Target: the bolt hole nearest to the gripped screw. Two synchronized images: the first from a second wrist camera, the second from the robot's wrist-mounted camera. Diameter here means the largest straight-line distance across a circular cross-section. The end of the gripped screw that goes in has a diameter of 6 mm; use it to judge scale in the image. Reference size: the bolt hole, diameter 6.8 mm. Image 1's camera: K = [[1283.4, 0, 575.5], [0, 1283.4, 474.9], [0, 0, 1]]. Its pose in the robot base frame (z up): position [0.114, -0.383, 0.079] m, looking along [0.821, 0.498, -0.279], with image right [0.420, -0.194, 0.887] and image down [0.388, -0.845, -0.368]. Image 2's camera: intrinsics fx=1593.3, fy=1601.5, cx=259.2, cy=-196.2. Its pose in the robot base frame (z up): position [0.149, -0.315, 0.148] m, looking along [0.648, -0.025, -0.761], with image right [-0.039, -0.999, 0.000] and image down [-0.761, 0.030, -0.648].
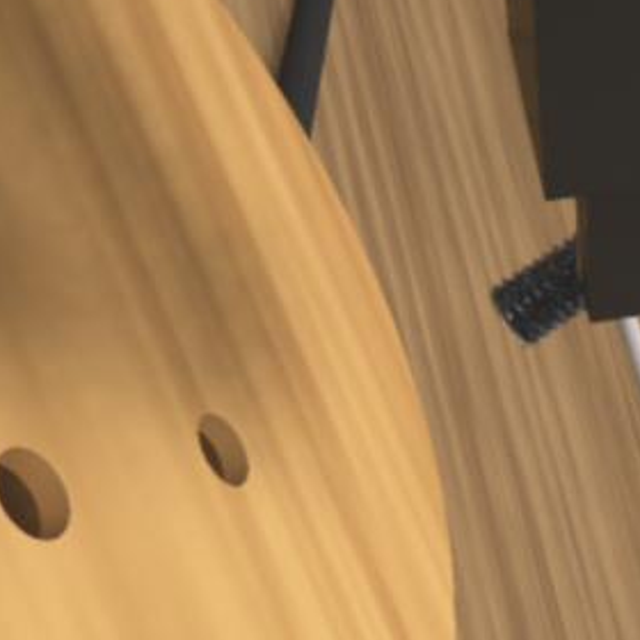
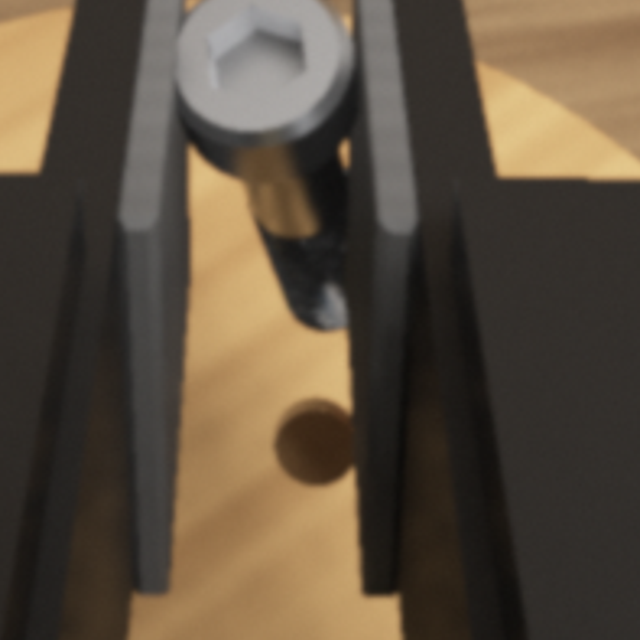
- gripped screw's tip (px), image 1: (508, 318)
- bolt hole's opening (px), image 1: (223, 450)
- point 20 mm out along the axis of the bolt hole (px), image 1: (422, 358)
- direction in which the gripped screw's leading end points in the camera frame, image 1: [-0.83, 0.51, 0.24]
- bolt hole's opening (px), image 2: (316, 441)
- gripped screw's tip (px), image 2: (328, 289)
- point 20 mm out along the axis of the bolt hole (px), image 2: (324, 339)
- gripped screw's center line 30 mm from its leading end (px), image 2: (260, 68)
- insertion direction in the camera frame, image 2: [0.00, 0.65, 0.76]
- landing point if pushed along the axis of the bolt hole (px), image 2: (316, 441)
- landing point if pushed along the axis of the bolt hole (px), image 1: (223, 450)
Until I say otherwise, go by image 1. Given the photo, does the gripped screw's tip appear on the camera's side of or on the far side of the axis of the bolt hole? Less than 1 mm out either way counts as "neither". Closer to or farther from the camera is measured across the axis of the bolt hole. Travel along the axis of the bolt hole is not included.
neither
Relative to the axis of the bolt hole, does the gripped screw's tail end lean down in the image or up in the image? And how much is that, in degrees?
up, 8°
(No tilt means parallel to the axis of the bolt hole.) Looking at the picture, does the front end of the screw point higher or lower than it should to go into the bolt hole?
lower
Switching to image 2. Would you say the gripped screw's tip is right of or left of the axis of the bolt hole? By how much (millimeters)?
0.0 mm
